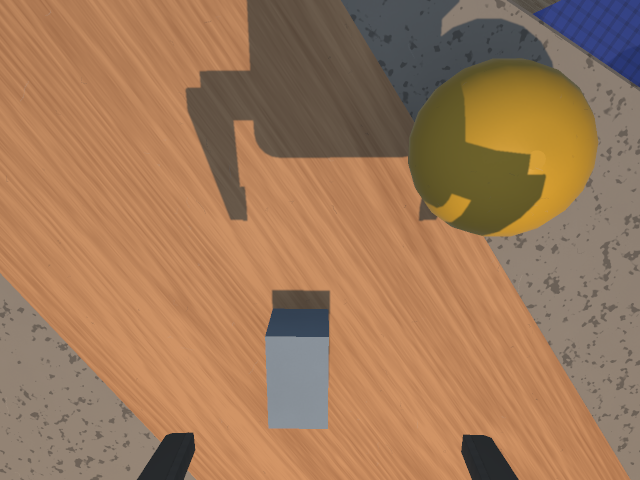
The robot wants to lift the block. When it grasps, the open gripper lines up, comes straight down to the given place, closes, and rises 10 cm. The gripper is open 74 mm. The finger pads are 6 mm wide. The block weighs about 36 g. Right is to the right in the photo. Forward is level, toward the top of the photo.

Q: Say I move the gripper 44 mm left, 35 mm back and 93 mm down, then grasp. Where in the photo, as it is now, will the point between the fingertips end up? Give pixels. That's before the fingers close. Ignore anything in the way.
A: (241, 362)

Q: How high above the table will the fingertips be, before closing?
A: 9 mm

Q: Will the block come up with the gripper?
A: No
